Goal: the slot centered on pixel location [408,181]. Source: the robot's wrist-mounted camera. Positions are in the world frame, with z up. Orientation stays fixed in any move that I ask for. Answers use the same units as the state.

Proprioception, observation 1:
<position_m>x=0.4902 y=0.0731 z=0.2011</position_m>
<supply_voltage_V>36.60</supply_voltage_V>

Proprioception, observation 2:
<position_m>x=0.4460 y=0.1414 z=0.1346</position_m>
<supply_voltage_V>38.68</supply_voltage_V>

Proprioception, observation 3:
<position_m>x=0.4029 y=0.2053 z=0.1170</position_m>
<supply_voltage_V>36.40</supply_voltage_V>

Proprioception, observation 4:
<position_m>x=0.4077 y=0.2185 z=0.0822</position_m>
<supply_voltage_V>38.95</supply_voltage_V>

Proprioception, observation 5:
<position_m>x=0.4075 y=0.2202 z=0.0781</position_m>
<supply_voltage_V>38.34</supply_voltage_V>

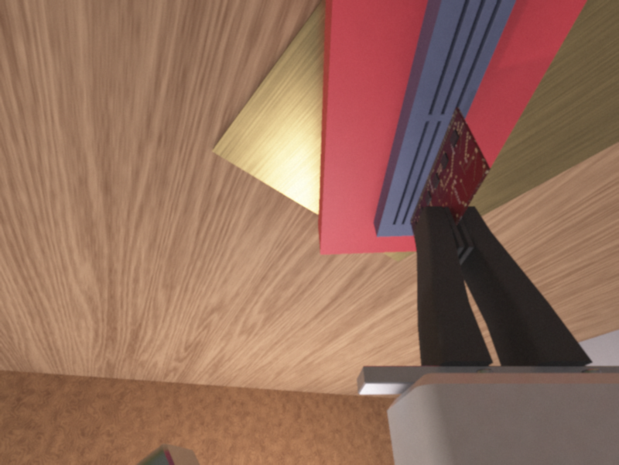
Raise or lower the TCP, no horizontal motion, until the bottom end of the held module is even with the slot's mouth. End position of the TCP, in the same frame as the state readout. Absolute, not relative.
x=0.4075 y=0.2202 z=0.0680

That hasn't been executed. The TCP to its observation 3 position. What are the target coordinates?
x=0.4029 y=0.2053 z=0.1170
